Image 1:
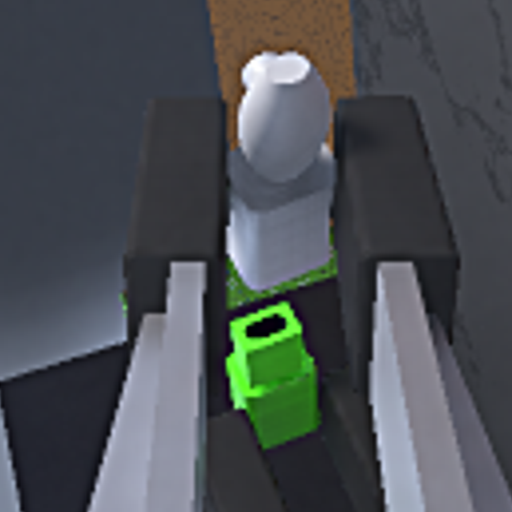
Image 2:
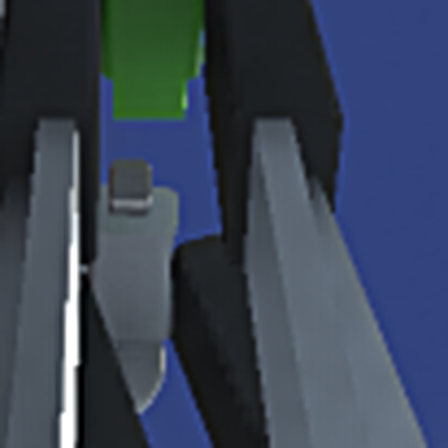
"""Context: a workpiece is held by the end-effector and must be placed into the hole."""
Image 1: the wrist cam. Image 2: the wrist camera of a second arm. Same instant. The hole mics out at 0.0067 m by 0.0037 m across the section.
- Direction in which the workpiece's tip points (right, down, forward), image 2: [-0.01, -0.86, -0.52]

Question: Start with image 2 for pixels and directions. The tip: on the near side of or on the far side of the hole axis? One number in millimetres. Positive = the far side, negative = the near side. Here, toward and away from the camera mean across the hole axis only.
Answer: -1.2

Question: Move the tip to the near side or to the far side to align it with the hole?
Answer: Far side
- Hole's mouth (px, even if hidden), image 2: (148, 101)
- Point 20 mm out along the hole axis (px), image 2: (145, 194)
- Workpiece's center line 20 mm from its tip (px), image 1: (280, 201)
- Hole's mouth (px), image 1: (266, 327)
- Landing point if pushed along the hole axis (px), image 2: (131, 108)
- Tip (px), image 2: (130, 164)
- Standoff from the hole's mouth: 11.7 mm
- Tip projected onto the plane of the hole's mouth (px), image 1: (282, 327)
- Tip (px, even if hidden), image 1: (276, 276)

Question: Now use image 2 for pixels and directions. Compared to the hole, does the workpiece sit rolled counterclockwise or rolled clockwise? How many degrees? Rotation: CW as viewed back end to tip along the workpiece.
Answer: Can't tell exactly from this view: probably between 21° clockwise and 9° counterclockwise. I'd look again from closer, or from another side.

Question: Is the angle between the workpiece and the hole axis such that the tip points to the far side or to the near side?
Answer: Far side
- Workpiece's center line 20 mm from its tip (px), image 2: (128, 273)
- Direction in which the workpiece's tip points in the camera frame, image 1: [0.01, 0.59, 0.80]

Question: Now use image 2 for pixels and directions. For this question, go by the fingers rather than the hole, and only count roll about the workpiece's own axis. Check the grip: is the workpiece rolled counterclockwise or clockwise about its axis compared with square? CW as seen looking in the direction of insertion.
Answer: Counterclockwise
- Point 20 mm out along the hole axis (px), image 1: (254, 236)
